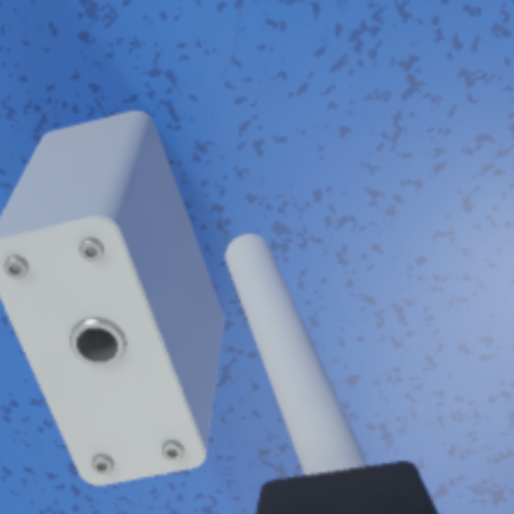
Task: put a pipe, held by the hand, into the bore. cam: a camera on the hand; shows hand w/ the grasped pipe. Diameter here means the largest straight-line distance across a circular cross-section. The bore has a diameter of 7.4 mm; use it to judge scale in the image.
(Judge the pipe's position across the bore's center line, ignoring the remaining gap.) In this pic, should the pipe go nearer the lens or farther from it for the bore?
Farther

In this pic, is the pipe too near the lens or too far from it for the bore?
Too near

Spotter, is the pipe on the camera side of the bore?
Yes

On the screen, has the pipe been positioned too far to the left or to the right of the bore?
It has been positioned too far to the right.

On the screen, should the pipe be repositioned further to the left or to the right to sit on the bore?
It should be repositioned further to the left.

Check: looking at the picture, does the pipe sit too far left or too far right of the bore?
Too far right

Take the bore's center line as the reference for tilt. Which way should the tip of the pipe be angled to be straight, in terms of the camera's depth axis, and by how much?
Toward the camera, 7°

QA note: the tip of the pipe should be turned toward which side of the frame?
Right
